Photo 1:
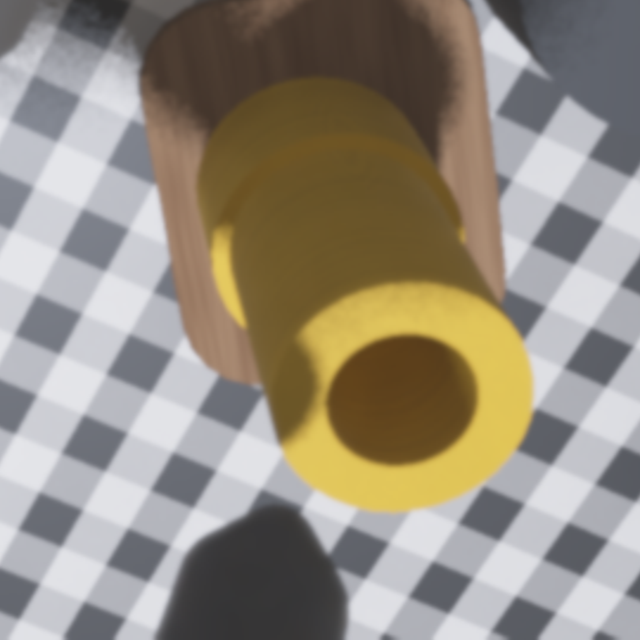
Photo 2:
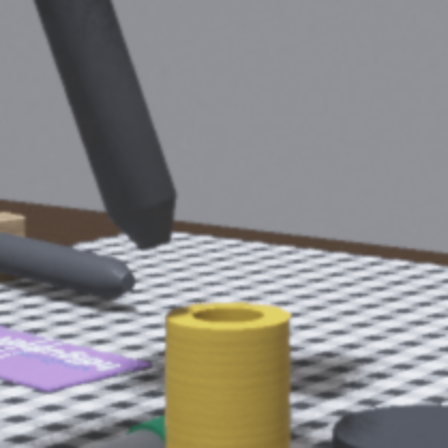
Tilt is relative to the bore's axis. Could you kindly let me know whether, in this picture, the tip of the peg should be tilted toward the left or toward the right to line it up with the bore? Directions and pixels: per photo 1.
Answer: The tip should be tilted toward the left.
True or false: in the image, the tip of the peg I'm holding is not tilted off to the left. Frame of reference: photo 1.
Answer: True
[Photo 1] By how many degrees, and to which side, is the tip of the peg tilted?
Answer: 18° to the right
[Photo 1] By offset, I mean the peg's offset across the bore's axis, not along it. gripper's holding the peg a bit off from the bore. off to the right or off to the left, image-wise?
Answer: to the left
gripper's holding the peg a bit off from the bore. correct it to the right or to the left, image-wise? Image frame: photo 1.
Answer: to the right
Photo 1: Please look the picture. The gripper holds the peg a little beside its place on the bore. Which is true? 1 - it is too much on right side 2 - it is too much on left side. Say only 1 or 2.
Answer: 2
